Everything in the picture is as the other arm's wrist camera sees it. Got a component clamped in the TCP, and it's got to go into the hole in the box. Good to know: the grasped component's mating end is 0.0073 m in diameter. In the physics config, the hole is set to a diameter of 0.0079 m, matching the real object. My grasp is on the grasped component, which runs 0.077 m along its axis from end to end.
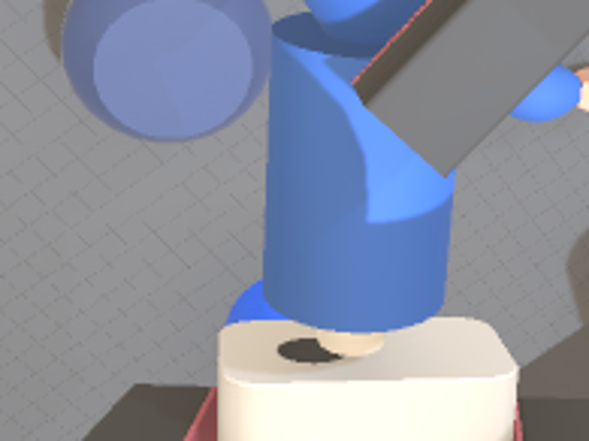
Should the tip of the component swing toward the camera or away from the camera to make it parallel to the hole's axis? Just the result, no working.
toward

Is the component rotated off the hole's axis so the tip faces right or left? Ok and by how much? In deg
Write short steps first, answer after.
Tip at [351, 340]
30 mm back along its center line: [367, 75]
If it were straight, that would be at [361, 66]
The difference has a component of 5.6 px right
At about 9.8 px/mm, that's 5.6 / 9.8 = 0.6 mm
Its back end leans asin(0.6 / 30) = 1° that way, so its tip points left
Answer: left, 1 degree

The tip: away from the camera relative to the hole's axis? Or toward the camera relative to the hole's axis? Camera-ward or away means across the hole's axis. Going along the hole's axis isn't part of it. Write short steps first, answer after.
Tip at [351, 340], hole at [312, 350]
Gap along the axis ≈ 2.0 mm
Pushed straight in, it lands at [350, 358]
Its miss has a component of 7.1 px toward the camera
Scale that way ≈ 3.26 px/mm
Offset = 7.1 / 3.26 = 2.2 mm
Answer: toward
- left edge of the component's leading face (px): [317, 339]
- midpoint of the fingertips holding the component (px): [375, 95]
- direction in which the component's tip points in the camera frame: [-0.09, 0.94, 0.34]
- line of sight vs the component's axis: 62 degrees
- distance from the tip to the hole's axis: 4.7 mm
